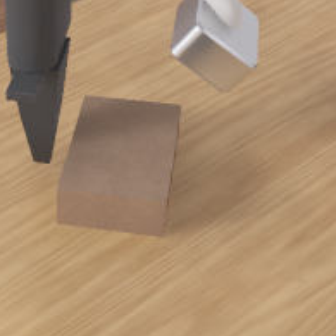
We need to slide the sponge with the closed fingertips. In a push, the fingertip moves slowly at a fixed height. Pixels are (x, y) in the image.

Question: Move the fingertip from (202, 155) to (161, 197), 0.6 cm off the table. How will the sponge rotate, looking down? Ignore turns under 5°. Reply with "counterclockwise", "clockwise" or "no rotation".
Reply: clockwise
